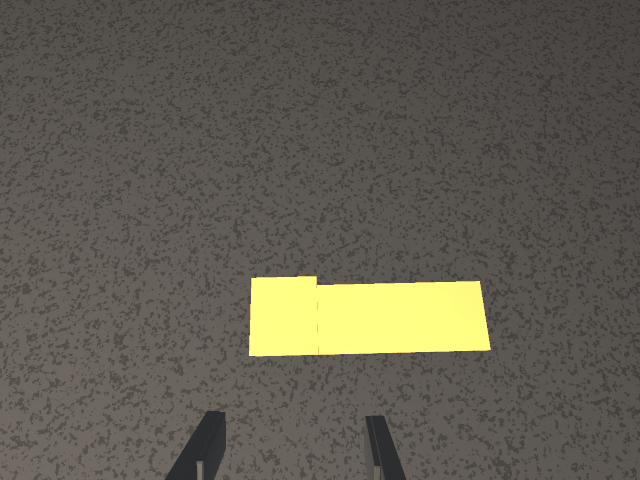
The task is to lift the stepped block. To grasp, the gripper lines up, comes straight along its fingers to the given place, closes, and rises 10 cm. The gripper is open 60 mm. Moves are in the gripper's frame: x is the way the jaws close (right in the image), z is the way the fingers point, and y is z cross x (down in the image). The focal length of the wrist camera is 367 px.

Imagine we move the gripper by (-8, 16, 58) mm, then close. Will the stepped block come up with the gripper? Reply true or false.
false

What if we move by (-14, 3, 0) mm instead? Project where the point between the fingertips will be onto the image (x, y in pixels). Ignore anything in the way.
(263, 438)

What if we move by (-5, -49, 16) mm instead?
(287, 311)
